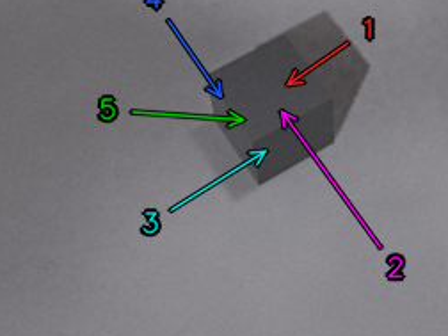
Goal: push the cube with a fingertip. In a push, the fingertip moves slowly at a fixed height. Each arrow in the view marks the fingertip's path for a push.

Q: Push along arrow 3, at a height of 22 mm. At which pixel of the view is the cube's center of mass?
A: [271, 110]

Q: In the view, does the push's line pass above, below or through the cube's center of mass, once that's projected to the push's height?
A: Below it

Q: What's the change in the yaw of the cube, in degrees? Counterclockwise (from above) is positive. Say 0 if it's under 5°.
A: 19
